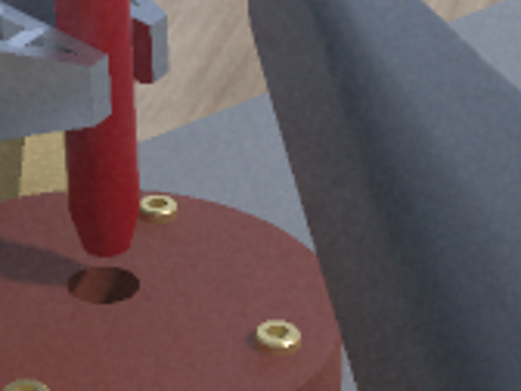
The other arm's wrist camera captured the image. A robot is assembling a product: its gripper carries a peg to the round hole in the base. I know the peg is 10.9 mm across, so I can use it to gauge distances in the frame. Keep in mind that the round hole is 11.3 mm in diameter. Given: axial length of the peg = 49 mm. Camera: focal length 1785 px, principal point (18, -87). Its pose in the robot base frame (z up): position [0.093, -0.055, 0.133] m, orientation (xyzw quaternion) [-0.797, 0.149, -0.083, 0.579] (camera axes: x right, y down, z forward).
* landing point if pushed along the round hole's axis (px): (107, 284)
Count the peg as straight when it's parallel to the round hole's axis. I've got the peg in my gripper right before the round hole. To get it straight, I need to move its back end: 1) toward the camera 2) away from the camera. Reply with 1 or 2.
2
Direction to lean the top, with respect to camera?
Away from the camera.
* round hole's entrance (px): (103, 284)
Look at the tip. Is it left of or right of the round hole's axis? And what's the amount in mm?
right, 0.7 mm
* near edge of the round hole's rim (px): (103, 304)
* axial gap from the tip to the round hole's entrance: 7.0 mm
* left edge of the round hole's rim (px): (66, 285)
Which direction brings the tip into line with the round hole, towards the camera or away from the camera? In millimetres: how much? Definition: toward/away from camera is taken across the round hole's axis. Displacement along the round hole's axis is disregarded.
away, 0.1 mm
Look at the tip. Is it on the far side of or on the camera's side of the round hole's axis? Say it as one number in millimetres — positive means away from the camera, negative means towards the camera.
-0.1
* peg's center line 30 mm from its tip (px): (96, 66)
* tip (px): (106, 243)
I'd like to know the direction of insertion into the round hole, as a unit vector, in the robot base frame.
[0.00, 0.00, -1.00]
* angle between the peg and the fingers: 90 degrees
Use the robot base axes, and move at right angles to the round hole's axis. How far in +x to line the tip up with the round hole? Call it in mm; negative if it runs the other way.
-0.6
